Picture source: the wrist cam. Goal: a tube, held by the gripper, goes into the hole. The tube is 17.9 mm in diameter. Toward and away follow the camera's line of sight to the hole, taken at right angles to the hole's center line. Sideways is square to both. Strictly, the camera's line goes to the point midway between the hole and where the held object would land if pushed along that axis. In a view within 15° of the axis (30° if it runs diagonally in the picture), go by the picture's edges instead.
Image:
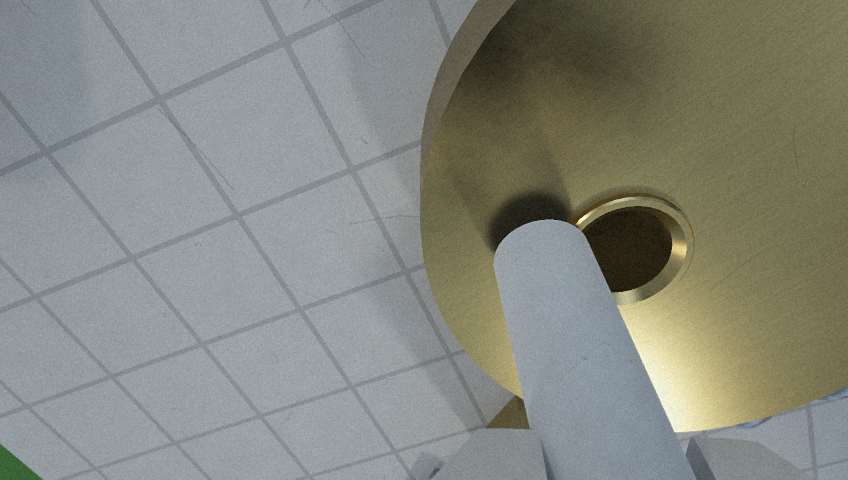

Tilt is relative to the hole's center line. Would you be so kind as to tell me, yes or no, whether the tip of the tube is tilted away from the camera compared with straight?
No

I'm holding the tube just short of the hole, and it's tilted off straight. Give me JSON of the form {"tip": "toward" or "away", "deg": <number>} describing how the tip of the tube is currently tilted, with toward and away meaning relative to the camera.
{"tip": "toward", "deg": 7}

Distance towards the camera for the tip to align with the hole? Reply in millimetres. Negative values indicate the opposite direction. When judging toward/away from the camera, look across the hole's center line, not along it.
-10.0

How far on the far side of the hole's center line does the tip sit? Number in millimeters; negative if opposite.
-10.0

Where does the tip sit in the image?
[541, 258]

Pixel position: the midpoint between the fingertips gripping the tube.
[610, 446]

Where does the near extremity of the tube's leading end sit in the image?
[523, 225]

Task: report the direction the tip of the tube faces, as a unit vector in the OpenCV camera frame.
[-0.05, -0.60, 0.80]

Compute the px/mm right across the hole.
5.4

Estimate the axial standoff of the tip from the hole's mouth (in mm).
3.1 mm

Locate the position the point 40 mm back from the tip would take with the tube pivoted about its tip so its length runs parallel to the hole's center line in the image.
[600, 429]

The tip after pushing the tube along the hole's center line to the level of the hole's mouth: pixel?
[538, 250]

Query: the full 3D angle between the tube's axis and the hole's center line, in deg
7 degrees
